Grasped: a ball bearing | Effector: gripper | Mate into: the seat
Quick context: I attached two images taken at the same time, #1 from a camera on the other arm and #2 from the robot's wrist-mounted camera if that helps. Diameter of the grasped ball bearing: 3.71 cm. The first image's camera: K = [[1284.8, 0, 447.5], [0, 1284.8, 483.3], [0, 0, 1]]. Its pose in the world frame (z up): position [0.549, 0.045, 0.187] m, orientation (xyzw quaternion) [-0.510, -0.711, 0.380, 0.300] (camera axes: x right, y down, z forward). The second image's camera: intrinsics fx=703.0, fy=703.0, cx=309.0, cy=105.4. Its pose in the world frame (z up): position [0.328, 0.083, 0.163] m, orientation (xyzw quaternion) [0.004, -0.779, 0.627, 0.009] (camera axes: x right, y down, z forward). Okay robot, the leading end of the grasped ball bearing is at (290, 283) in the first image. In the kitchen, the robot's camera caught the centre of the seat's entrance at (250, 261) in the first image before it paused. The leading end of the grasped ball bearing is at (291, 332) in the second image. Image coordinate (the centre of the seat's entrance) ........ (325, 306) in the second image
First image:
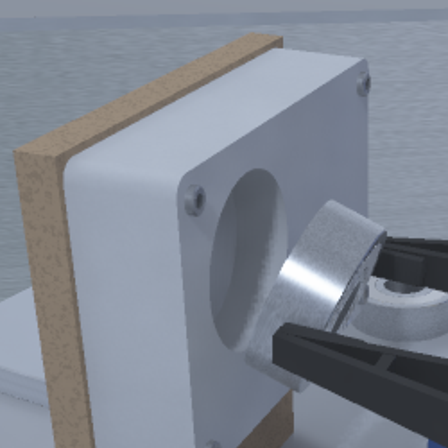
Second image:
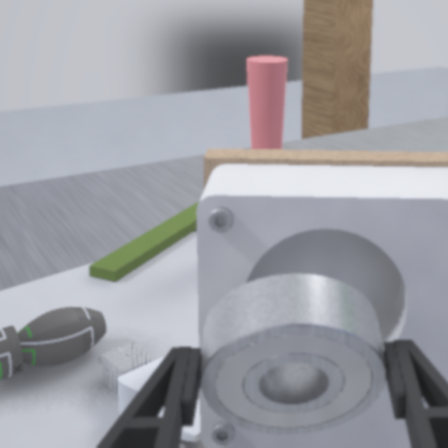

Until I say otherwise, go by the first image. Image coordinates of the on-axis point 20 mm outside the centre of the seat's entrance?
(341, 276)

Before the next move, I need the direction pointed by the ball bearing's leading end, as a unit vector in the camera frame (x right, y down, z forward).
[-0.88, -0.47, -0.04]

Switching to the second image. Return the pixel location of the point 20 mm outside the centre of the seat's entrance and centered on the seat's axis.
(327, 354)

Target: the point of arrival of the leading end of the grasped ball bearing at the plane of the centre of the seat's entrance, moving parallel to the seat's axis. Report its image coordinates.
(292, 305)

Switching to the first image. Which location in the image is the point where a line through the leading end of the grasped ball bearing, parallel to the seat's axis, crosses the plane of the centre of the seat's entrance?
(235, 274)

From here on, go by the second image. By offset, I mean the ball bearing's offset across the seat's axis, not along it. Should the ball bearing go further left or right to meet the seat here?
right

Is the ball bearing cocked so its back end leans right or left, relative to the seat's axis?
right

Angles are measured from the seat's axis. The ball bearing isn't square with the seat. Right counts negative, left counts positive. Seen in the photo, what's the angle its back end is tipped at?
-2.9°

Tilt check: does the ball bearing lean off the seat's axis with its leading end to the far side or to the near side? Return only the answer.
near side

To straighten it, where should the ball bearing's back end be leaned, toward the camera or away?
It should be leaned toward the camera.
